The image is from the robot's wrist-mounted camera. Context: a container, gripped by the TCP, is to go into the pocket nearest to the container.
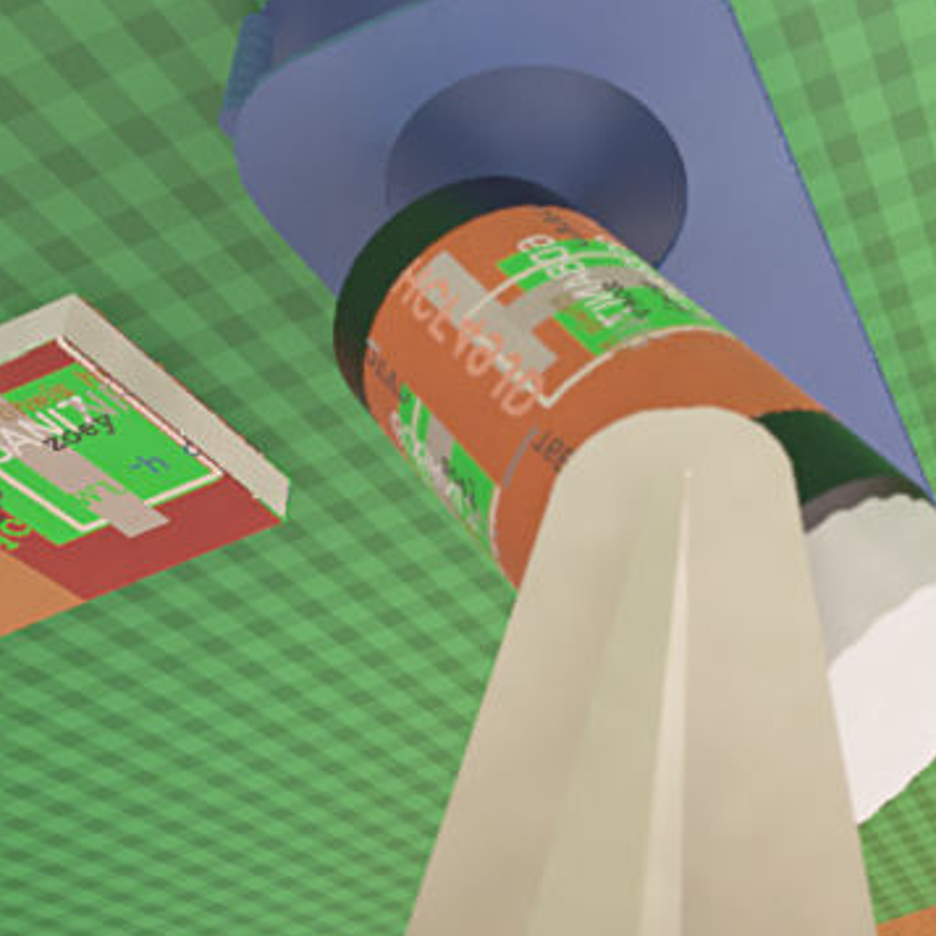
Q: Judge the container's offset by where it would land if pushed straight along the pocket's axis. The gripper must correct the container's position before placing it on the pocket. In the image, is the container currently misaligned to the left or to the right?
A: To the left

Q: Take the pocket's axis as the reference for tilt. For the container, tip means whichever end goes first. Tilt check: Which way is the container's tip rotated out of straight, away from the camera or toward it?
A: The tip is rotated 6° away from the camera.

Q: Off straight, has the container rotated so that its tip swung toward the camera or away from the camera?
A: Away from the camera

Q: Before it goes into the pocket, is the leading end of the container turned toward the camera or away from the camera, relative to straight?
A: away

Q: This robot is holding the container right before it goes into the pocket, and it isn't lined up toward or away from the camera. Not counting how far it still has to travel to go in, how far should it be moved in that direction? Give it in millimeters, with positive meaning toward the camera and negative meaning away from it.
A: +4.5 mm

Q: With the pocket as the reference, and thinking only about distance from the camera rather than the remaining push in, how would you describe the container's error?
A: Further from the camera than the target

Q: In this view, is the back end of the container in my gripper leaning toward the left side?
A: No

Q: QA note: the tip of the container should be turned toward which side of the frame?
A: Right

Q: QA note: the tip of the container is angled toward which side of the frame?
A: Left
